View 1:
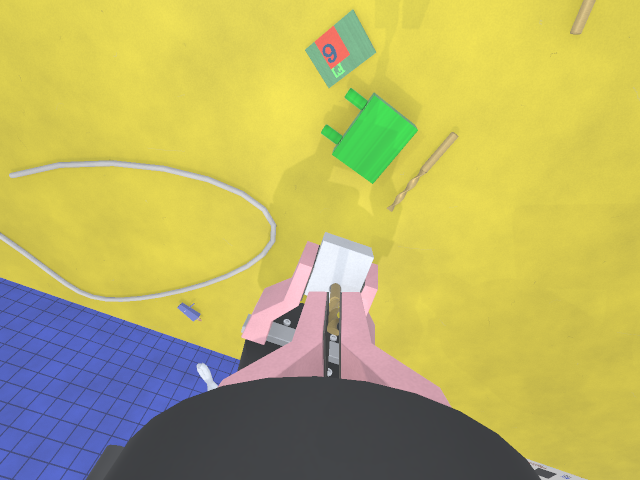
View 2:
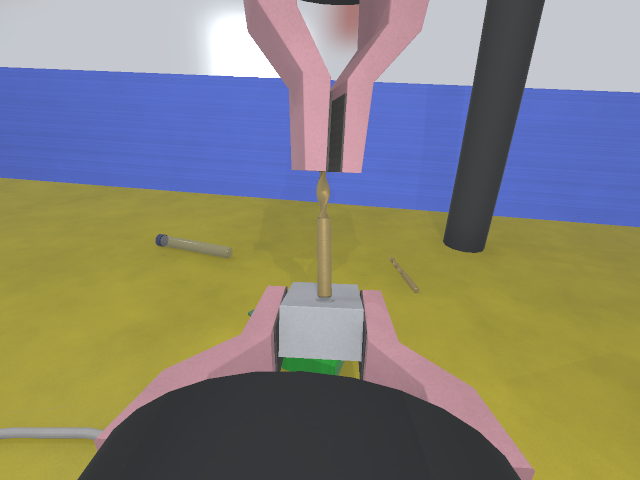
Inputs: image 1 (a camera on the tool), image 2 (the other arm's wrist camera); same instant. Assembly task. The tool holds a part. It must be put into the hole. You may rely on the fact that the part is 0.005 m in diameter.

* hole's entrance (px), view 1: [335, 289]
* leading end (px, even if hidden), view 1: [335, 287]
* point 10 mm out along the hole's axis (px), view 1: [334, 298]
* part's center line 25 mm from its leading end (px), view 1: [335, 300]
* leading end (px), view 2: [324, 297]
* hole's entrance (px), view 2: [325, 299]
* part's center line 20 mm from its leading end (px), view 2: [323, 240]
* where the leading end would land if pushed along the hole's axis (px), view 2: [324, 298]
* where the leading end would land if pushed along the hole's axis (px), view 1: [335, 287]
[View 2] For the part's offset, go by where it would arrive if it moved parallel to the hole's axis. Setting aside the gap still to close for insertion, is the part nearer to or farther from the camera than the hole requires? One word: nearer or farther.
farther
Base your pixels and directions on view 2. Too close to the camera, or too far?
Too far.
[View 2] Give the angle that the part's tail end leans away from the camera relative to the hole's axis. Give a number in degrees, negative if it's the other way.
11
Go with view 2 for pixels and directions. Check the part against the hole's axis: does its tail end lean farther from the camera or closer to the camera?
farther
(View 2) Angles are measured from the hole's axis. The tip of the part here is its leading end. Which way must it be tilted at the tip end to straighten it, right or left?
left
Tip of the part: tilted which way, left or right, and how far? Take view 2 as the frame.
3° to the right
